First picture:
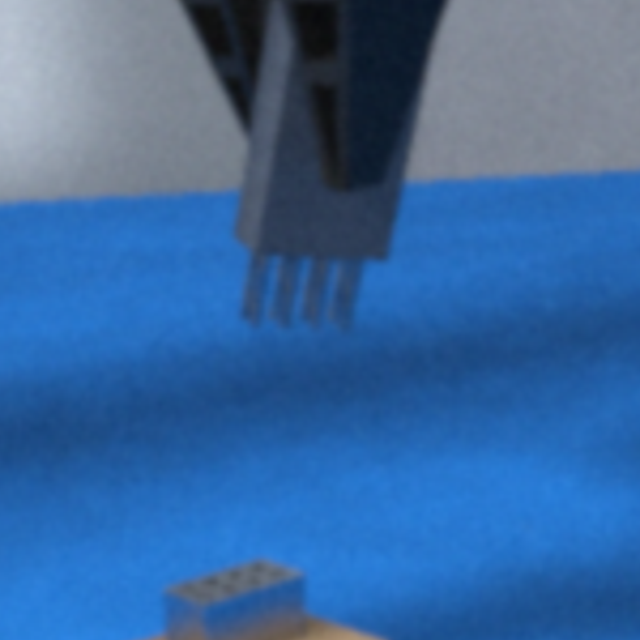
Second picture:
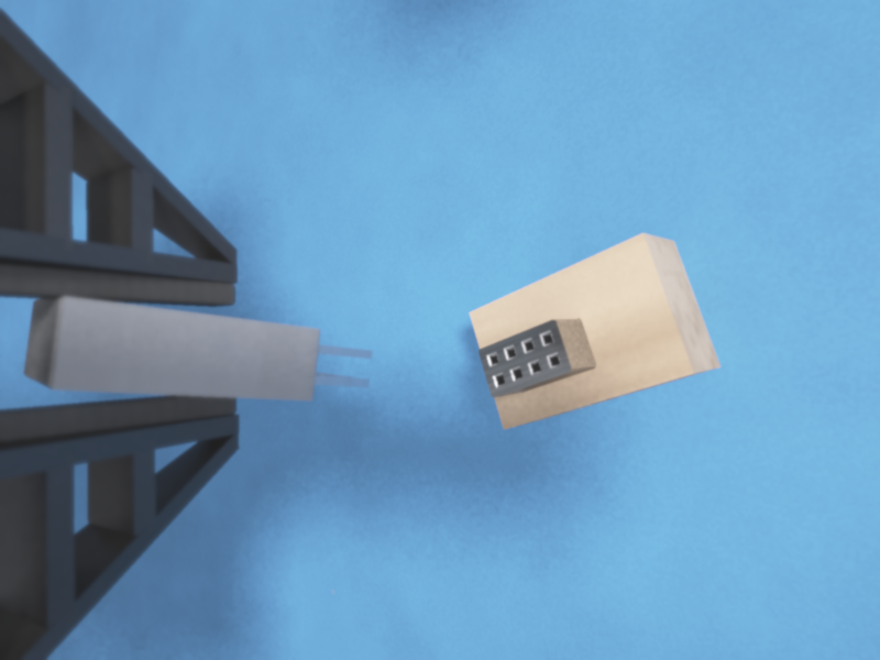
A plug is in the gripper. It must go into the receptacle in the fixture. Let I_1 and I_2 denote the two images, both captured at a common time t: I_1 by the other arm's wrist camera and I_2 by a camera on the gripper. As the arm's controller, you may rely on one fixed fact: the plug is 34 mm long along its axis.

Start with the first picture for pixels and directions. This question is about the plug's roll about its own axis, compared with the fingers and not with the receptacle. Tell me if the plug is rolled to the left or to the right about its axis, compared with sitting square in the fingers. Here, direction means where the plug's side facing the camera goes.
Left
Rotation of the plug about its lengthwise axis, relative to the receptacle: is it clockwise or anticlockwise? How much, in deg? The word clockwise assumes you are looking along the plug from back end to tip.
20.8 degrees clockwise
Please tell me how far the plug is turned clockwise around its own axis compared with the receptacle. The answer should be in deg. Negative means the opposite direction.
20.8
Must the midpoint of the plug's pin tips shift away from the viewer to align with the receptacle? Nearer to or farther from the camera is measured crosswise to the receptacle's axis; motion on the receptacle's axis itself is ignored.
No
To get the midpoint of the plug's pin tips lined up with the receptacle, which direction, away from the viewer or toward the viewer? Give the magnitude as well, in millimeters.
2 mm toward
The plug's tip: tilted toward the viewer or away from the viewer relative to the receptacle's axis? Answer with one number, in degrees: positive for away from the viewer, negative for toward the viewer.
3.9
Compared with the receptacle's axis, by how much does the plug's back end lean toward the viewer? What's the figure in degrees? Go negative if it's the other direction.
3.9
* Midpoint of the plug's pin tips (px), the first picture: [294, 324]
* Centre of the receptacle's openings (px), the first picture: [233, 581]
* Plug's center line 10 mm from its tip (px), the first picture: [311, 234]
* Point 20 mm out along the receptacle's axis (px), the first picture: [226, 416]
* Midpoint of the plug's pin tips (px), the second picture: [345, 366]
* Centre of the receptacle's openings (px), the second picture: [522, 359]
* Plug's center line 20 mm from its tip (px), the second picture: [187, 352]
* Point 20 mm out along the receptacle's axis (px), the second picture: [441, 368]
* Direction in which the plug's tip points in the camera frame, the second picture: [0.75, 0.11, 0.65]
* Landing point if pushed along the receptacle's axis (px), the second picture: [479, 354]
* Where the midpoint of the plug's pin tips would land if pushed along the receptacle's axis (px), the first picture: [301, 572]
